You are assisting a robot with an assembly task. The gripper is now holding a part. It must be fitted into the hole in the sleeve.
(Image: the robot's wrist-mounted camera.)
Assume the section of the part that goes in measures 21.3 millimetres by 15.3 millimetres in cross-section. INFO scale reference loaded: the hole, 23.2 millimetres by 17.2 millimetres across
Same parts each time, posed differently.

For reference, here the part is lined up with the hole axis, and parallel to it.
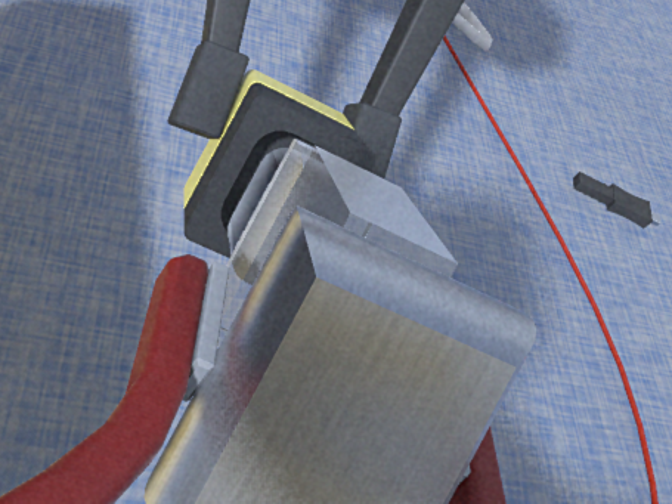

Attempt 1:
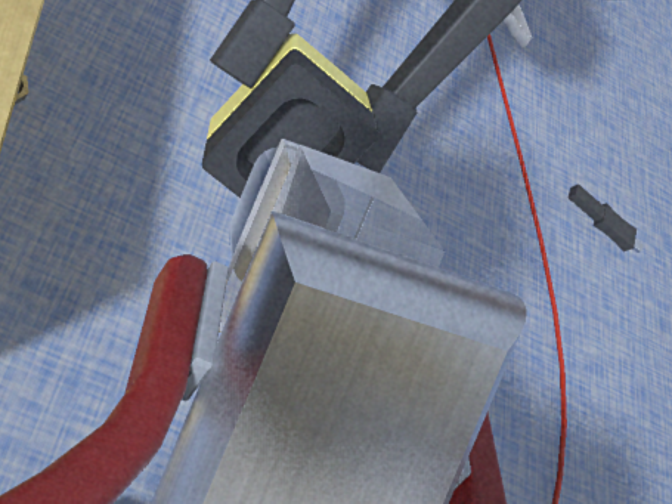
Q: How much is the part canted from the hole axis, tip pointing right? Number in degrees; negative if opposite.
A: -7
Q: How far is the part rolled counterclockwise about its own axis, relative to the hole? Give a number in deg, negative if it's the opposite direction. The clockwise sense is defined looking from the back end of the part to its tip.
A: +19
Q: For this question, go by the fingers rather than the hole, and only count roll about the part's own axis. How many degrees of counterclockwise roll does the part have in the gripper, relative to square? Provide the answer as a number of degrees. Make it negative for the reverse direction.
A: +6
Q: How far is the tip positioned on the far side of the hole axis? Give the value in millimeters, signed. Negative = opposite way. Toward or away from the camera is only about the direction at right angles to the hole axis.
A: -1
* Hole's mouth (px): (290, 150)
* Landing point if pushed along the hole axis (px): (279, 147)

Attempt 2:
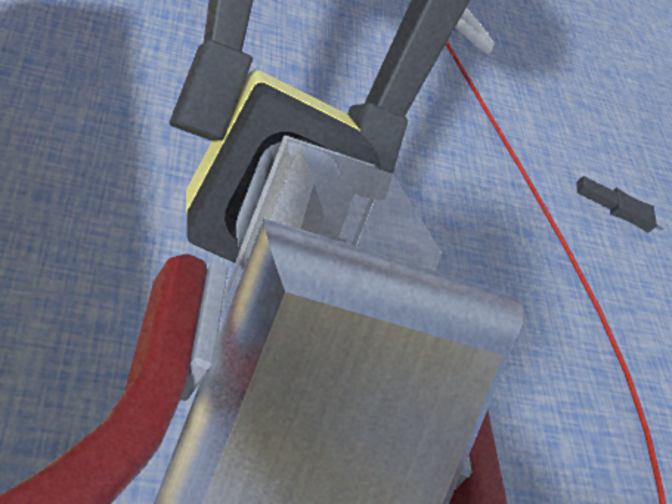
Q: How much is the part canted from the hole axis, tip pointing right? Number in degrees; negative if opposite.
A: +2
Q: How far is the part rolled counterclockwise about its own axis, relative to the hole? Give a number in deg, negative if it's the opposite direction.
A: +8
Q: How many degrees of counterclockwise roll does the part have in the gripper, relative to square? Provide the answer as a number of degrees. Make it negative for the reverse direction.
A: +8
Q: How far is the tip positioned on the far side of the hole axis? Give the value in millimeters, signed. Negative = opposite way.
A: 0
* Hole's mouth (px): (282, 194)
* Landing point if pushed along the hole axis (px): (285, 192)

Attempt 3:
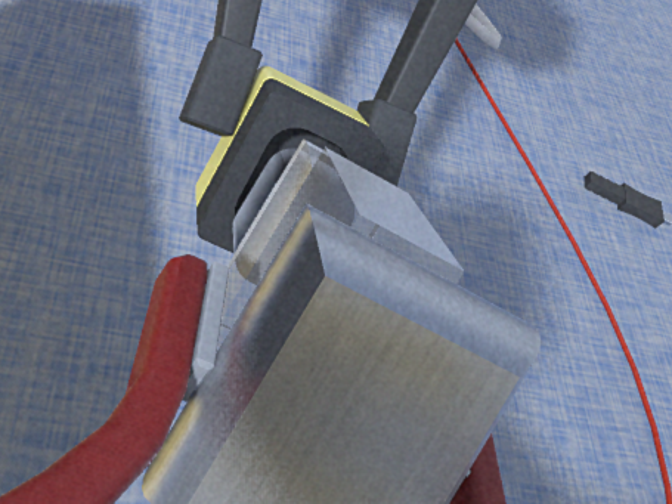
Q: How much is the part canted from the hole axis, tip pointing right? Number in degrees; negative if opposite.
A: +1
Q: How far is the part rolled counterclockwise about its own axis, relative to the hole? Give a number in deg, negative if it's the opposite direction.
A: -3
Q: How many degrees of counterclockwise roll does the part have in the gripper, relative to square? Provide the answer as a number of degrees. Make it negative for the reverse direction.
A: -3
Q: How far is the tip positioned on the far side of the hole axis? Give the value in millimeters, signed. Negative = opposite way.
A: +1
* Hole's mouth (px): (292, 190)
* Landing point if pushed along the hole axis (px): (284, 199)
